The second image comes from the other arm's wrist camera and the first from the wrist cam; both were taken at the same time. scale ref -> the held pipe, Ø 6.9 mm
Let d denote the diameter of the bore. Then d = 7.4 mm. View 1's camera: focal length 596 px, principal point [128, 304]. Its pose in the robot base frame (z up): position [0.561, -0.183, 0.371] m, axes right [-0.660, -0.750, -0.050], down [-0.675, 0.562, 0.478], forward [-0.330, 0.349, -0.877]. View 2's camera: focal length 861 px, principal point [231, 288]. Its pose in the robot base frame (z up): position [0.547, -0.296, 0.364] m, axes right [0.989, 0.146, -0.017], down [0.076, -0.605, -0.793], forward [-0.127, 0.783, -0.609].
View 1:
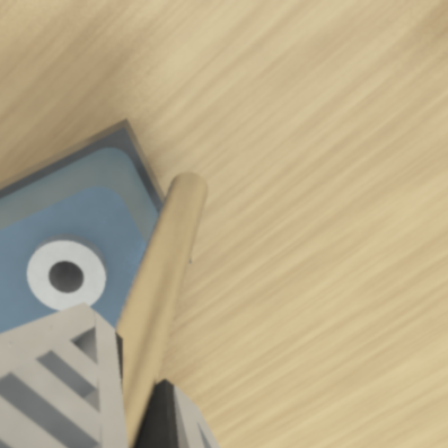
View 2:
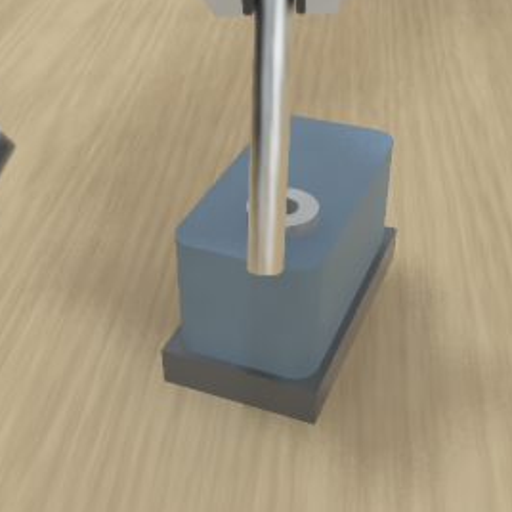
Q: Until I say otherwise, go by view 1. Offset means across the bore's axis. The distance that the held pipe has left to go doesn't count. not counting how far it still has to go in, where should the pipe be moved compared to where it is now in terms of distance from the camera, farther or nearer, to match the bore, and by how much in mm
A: farther, 24 mm

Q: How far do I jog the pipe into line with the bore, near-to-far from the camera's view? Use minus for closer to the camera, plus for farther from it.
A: +24 mm

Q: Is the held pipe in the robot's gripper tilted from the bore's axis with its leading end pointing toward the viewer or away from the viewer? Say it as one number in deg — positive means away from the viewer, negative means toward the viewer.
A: -11

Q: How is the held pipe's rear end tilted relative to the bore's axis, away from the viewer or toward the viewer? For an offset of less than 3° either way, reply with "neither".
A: Away

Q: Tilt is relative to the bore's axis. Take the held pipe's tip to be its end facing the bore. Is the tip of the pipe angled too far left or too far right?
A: Too far right
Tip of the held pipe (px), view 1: [188, 189]
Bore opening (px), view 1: [66, 277]
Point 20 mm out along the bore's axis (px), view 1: [49, 327]
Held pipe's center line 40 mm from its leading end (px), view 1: [140, 334]
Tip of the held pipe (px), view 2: [265, 268]
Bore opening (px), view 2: [282, 206]
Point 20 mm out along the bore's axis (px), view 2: [284, 124]
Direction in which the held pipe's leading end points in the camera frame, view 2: [-0.02, 0.92, 0.40]
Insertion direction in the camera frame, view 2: [0.02, 0.79, 0.61]
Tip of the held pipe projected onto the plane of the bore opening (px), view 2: [265, 292]
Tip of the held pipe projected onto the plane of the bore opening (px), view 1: [187, 180]
